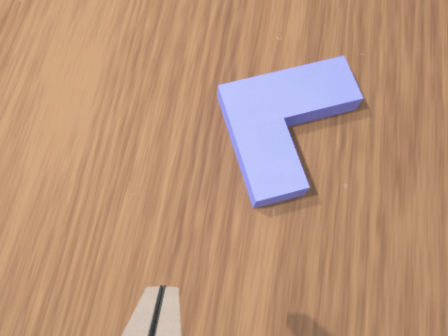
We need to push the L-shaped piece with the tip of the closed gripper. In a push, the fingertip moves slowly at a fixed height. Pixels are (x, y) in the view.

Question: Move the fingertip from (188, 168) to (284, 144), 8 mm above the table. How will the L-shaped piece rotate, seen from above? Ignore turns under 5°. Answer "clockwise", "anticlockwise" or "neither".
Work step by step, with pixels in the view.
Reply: In the view, it goes mostly right.
The center of mass is at (281, 119).
The push's line passes below the center of mass.
Pushing right, below the center of mass, turns it counterclockwise.
Answer: anticlockwise
